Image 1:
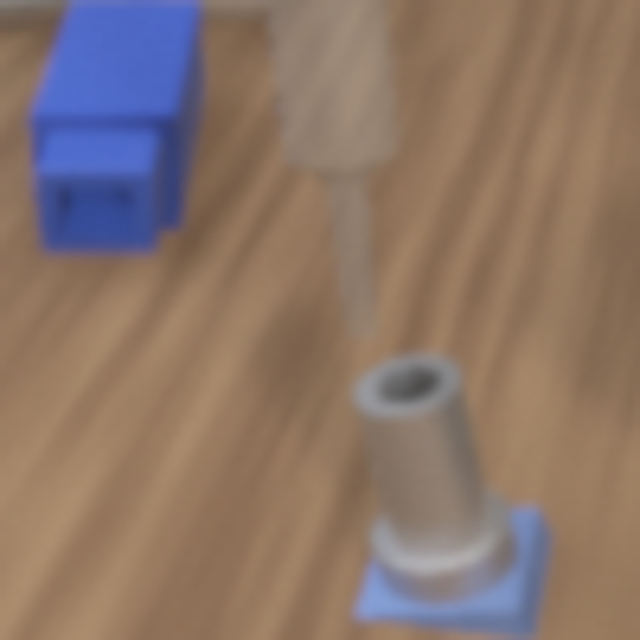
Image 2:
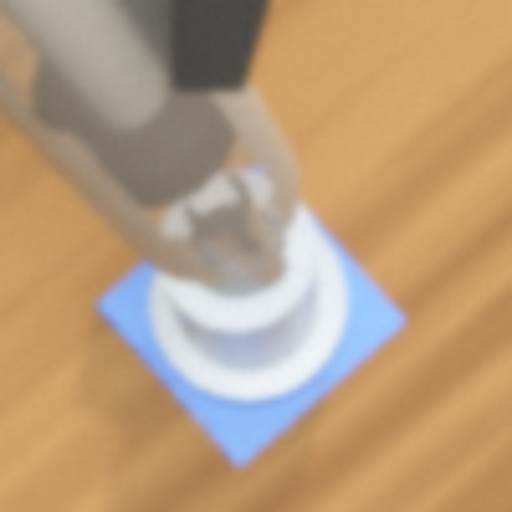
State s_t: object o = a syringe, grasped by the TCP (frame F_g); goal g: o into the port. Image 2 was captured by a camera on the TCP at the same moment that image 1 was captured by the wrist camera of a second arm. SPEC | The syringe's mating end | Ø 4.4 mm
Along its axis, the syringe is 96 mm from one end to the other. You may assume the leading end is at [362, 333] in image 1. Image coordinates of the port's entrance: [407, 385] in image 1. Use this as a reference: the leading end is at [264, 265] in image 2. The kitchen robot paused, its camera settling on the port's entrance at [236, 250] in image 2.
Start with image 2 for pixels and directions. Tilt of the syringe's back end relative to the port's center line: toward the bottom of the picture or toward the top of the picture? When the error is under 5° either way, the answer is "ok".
ok

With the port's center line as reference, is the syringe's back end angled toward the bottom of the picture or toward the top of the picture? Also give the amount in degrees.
up, 1°

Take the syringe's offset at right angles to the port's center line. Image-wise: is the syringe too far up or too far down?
Too far down

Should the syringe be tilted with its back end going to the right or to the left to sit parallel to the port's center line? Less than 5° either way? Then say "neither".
right
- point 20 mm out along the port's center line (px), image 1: [368, 219]
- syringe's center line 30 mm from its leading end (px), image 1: [333, 60]
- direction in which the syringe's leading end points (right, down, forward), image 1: [0.09, 0.93, 0.36]
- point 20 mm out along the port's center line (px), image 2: [221, 184]
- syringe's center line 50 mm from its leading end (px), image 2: [100, 55]
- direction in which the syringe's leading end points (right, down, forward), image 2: [0.21, 0.05, 0.98]
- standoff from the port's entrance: 6.8 mm
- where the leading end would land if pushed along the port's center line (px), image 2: [268, 285]
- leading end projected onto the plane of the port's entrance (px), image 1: [376, 387]
